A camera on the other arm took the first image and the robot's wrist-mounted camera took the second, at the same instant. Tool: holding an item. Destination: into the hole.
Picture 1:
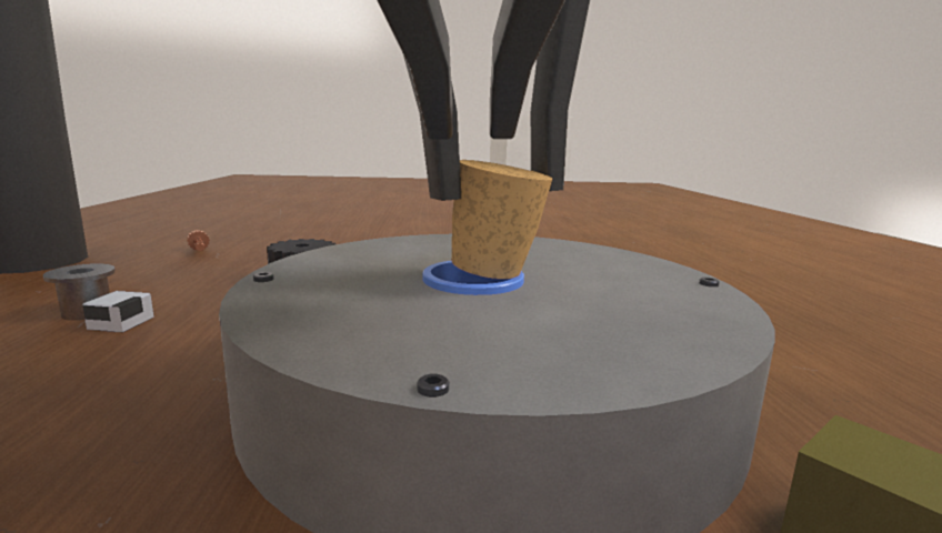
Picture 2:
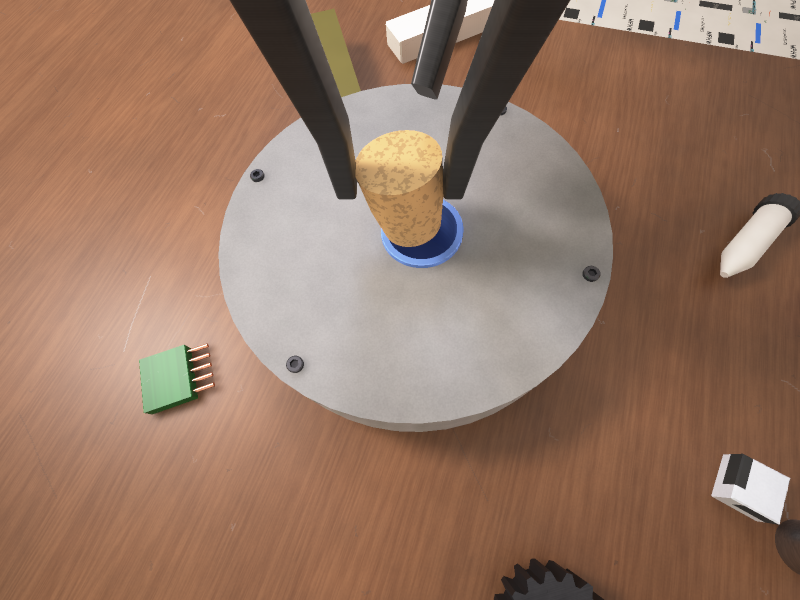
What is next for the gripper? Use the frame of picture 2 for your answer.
Swing the item's top 7 deg right and 6 deg towards the camera, pivoting on its lower end. Move the item 0.42 cm right and 0.13 cm towards the camera. Then guide it straight in.
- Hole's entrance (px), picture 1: (473, 271)
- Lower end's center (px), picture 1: (485, 265)
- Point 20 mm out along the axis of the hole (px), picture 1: (475, 215)
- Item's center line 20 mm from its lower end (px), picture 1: (496, 211)
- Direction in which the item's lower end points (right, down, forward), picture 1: [-0.18, 0.94, 0.29]
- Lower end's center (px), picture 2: (412, 223)
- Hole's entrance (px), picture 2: (421, 228)
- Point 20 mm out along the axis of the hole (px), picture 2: (421, 199)
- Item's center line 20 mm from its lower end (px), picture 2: (404, 189)
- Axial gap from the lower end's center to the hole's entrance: 0.21 cm
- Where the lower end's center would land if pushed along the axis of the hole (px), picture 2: (412, 225)
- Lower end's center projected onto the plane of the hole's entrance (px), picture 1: (485, 271)
